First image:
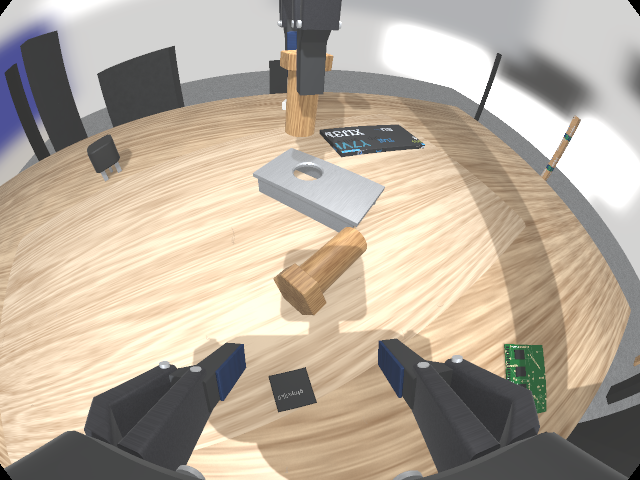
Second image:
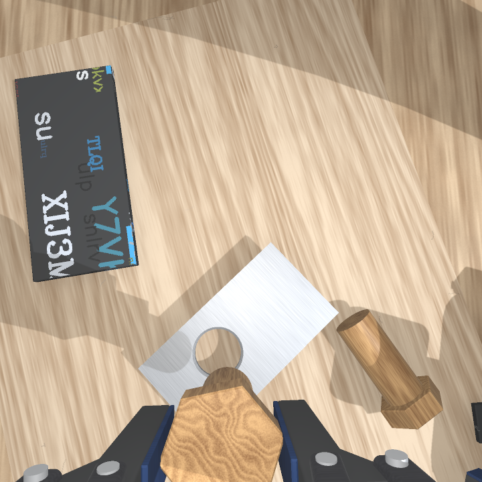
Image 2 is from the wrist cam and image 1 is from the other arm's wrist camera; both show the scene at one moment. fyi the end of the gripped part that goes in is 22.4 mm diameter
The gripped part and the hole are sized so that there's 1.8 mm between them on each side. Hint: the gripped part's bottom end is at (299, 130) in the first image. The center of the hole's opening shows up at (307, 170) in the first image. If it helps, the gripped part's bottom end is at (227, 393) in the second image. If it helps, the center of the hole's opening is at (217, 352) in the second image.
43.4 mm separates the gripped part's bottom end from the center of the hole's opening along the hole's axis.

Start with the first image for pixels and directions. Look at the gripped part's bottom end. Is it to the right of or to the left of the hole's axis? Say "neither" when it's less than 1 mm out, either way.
left
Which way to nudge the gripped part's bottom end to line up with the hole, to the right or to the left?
right
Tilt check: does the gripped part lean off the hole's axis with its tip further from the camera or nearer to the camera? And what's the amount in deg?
nearer, 1°
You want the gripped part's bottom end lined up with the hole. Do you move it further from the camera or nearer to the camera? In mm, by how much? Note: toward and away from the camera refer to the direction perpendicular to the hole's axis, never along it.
further, 8.0 mm
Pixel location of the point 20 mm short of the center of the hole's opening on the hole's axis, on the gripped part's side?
(308, 151)
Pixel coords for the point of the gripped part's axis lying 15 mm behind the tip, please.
(301, 112)
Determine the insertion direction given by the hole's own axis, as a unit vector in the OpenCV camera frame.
[-0.07, 0.63, 0.78]
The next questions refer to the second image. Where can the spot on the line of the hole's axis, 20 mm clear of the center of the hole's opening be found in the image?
(216, 360)
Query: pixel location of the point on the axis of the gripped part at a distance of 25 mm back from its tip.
(225, 411)
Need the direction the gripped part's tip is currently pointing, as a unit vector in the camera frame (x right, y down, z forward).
[-0.01, 0.18, 0.98]
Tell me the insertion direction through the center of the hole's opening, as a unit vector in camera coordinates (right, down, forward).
[-0.01, 0.13, 0.99]
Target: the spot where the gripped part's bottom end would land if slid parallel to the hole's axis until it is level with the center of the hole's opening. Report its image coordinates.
(228, 370)
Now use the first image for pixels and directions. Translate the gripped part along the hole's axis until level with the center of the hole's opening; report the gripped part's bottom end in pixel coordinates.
(298, 175)
